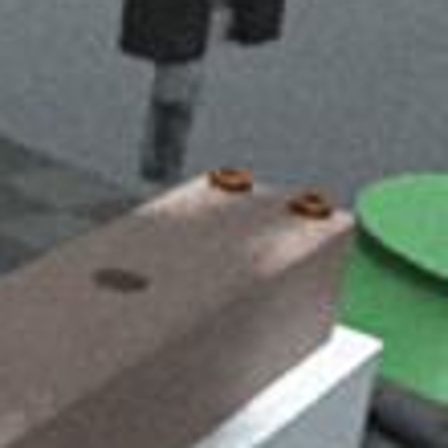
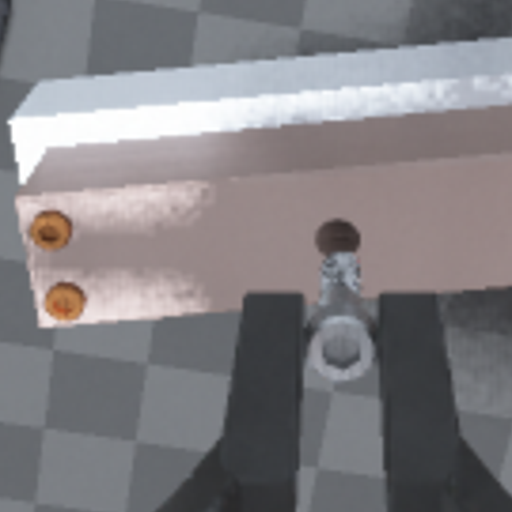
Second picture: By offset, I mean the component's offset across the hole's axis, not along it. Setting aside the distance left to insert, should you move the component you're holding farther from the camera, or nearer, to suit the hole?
Farther
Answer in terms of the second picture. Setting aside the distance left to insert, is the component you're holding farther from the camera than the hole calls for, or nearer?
Nearer
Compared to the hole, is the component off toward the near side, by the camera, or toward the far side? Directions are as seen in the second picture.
Toward the near side, 3.6 mm.
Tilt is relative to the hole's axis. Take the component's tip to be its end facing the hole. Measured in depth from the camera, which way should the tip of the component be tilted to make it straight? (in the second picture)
Toward the camera
